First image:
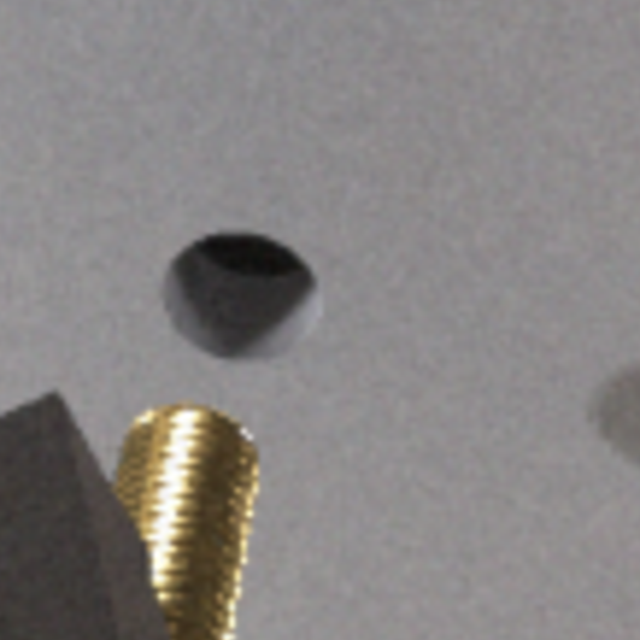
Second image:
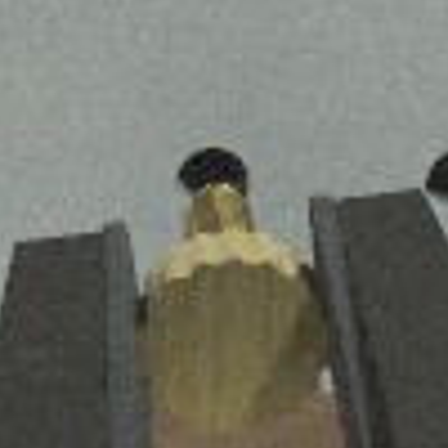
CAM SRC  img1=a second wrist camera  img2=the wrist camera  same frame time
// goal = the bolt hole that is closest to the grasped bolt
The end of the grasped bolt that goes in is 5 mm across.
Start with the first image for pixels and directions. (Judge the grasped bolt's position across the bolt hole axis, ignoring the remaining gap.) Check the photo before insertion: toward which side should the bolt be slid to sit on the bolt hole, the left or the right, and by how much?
The right, 0.7 mm
